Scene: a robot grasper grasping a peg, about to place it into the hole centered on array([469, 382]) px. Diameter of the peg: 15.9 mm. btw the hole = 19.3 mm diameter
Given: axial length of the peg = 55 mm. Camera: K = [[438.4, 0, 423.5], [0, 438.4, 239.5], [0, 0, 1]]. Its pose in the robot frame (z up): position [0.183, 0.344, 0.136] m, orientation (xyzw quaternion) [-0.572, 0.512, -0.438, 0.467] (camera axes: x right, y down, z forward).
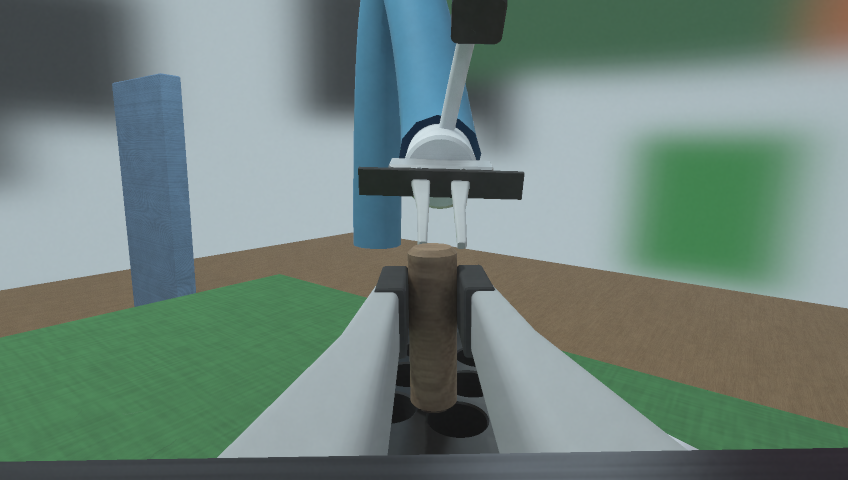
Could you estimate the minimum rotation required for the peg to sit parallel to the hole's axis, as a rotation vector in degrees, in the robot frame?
[2, 0, 0]
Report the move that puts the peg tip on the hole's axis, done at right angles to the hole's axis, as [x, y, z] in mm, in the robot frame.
[16.2, -12.4, 0.0]
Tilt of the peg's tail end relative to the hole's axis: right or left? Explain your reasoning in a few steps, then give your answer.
Tip at (433, 403)
50 mm back along its center line: (432, 260)
If it were straight, that would be at (437, 260)
The difference has a component of 5.5 px left
At about 3.1 px/mm, that's 5.5 / 3.1 = 1.8 mm
Its tail end leans asin(1.8 / 50) = 2° that way, so its tip points right
=> left
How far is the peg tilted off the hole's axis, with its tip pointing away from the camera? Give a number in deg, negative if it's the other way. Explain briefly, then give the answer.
If it were straight, the peg would be seen about 59° from end-on
It's seen about 59° from end-on
Its tail end leans 59 - 59 = 0°
=> 0
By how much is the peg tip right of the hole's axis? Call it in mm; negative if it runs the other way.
-12.5
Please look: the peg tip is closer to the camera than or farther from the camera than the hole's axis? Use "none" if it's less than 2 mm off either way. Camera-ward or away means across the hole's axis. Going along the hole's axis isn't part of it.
closer
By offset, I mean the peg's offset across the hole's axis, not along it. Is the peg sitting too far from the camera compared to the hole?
No
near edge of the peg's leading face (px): (432, 413)
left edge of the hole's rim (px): (443, 381)
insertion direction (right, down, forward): [-0.02, 0.98, 0.18]
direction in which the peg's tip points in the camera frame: [0.01, 0.98, 0.18]
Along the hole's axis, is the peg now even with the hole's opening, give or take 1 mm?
yes
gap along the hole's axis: 0.4 mm
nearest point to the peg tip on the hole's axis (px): (469, 382)
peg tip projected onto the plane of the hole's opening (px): (433, 404)
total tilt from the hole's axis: 2 deg
